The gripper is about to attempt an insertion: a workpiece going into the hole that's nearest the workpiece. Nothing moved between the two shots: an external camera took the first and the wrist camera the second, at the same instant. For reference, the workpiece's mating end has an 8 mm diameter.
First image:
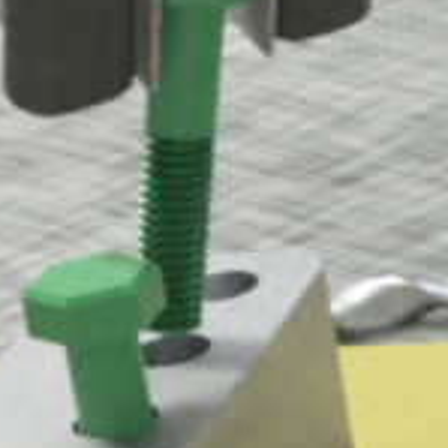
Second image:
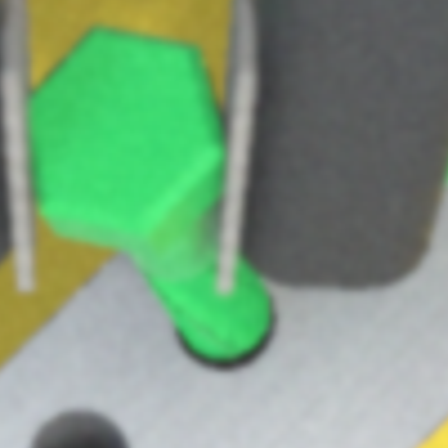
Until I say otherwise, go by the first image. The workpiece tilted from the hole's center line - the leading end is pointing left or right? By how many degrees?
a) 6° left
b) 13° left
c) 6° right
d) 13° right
b
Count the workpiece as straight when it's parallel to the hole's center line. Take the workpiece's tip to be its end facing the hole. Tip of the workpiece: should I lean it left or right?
Right.
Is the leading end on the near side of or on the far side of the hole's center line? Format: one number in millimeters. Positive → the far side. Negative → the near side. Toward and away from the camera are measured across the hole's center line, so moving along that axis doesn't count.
0.1
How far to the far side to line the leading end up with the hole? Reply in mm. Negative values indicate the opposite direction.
-0.1
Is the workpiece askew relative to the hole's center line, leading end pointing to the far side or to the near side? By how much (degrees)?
near side, 1°
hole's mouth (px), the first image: (170, 350)
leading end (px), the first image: (166, 323)
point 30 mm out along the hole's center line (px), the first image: (124, 90)
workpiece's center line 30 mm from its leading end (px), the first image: (185, 56)
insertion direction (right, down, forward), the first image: [0.11, 0.95, 0.30]
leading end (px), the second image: (225, 312)
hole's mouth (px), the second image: (224, 319)
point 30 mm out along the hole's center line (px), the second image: (248, 229)
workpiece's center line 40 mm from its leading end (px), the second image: (124, 139)
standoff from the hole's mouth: 3.0 mm
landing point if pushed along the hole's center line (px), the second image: (223, 320)
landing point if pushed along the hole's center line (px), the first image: (170, 349)
